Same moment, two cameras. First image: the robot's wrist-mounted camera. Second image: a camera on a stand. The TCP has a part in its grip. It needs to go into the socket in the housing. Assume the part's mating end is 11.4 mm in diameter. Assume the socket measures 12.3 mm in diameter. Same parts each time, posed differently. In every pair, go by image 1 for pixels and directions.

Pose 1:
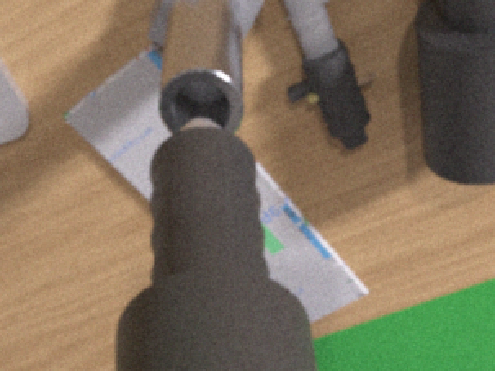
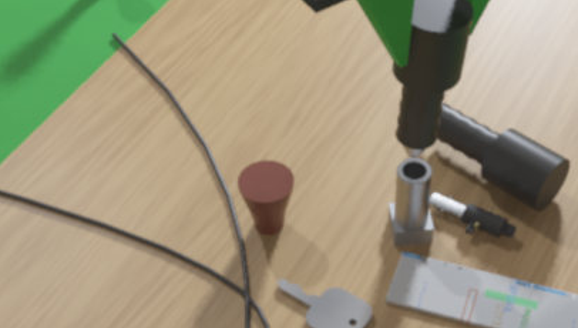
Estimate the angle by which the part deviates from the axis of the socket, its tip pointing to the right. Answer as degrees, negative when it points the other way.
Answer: -4

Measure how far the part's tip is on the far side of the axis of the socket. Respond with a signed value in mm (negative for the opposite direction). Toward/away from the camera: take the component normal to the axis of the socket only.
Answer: -2
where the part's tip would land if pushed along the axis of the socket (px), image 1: (202, 100)

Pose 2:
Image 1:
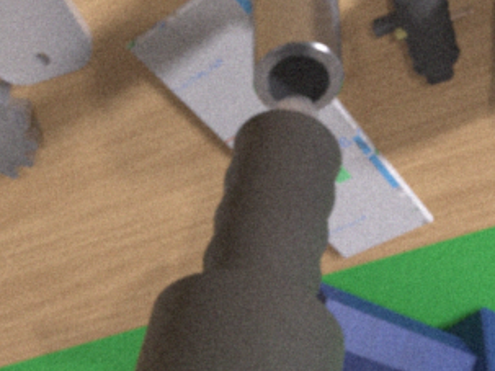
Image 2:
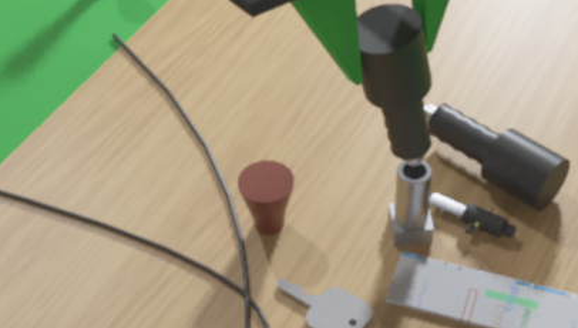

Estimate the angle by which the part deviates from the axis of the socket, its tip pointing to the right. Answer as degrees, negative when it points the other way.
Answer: 10

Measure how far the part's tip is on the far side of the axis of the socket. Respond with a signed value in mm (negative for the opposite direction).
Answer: 0
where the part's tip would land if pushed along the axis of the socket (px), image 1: (296, 82)

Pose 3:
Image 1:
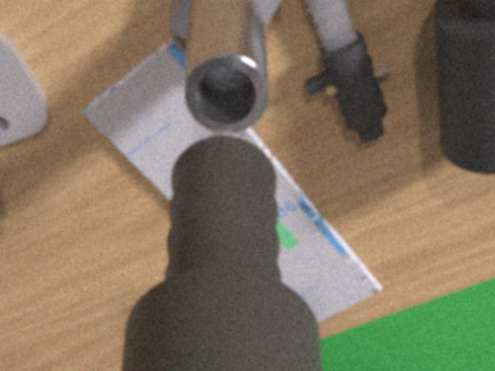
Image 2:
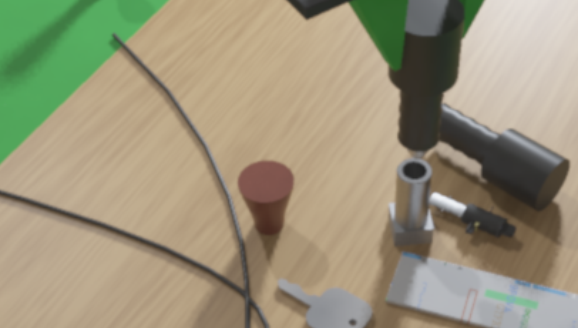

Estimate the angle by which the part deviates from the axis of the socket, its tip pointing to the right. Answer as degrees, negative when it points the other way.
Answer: 1

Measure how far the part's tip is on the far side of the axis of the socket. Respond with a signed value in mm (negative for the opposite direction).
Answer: 2
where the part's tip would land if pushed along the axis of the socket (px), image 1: (223, 105)

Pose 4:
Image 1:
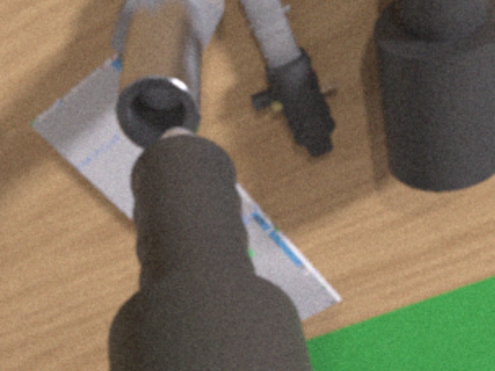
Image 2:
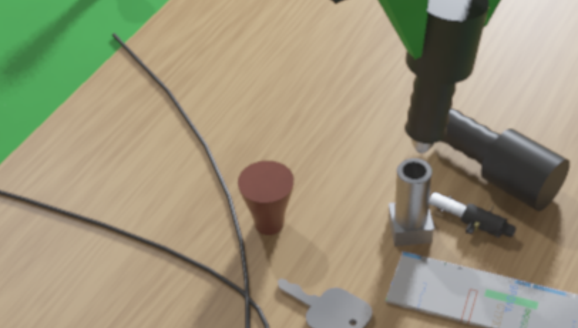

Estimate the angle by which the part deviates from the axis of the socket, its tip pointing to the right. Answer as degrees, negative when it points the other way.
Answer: -7

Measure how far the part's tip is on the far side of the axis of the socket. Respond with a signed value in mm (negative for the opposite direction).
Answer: -2
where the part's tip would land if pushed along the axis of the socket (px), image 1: (180, 110)

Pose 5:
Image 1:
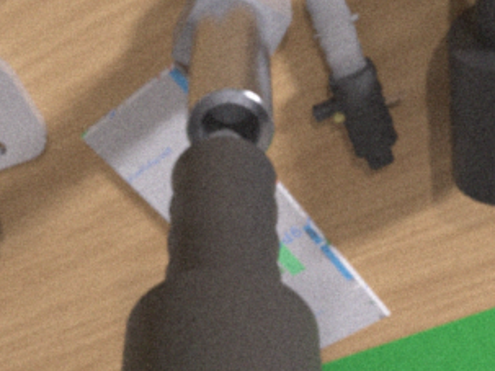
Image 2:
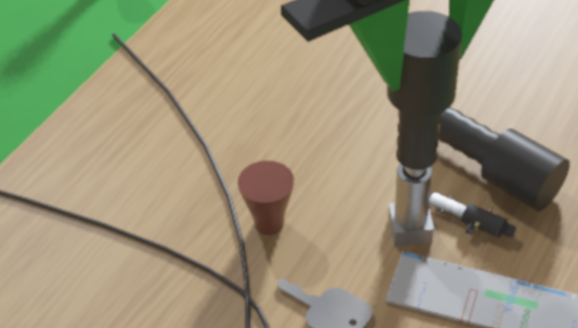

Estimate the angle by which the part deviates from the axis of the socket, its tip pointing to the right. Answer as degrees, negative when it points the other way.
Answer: 0

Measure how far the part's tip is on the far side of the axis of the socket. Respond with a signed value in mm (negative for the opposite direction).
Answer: 2
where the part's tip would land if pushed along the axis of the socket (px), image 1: (224, 140)
